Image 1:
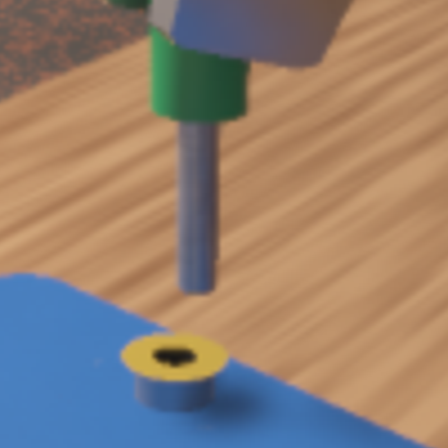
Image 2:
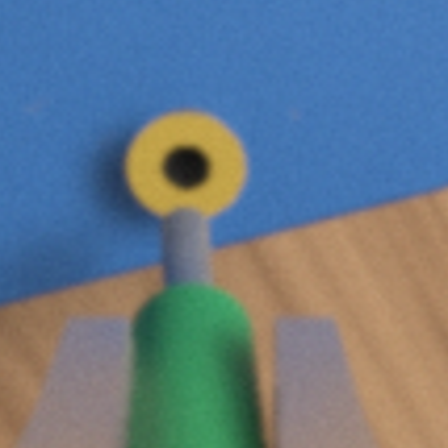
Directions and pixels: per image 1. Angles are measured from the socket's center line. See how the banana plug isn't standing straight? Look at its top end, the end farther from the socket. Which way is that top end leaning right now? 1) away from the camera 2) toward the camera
1

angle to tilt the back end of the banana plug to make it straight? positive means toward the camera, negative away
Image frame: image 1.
+4°

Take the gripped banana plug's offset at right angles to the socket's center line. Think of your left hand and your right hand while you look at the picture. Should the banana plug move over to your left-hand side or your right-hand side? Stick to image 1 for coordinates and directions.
It should move over to the left-hand side.

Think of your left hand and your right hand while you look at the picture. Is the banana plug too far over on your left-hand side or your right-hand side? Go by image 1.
It's too far over on the right-hand side.

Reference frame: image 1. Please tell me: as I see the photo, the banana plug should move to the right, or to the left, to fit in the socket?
To the left

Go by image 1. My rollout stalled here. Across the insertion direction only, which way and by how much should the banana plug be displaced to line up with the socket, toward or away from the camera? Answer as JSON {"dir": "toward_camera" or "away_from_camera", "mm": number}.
{"dir": "toward_camera", "mm": 1}
